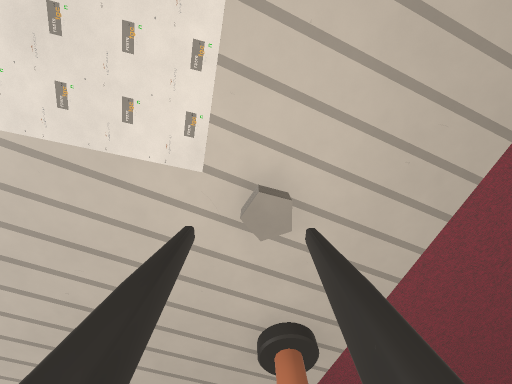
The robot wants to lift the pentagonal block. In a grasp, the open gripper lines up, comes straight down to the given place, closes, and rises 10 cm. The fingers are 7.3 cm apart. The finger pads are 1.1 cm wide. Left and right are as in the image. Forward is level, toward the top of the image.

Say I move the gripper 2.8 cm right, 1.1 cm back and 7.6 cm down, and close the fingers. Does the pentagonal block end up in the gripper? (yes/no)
yes

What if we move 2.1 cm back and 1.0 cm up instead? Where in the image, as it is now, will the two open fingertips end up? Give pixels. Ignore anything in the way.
(193, 269) and (307, 270)

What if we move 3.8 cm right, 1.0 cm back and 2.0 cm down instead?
(253, 230) and (347, 231)

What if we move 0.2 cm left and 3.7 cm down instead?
(205, 209) and (292, 211)

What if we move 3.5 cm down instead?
(206, 210) and (294, 212)

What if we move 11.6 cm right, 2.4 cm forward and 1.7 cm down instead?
(363, 188) and (463, 190)

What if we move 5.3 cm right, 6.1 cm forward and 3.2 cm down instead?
(273, 133) and (374, 136)
